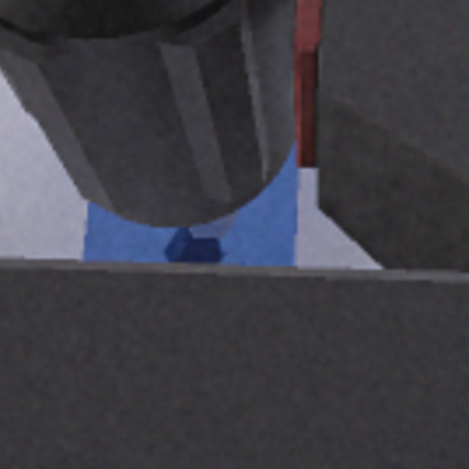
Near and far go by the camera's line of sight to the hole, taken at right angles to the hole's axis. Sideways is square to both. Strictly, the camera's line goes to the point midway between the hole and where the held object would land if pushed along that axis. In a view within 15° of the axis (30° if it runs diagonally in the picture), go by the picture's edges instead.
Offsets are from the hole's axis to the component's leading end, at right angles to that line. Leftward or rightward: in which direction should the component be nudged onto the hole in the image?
Leftward
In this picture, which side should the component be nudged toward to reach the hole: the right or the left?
It should be nudged toward the left.
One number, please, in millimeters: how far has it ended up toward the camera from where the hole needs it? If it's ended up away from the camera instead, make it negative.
-1 mm
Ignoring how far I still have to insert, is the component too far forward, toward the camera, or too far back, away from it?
It's too far back.
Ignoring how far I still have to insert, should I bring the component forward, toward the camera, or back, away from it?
I should bring it forward.
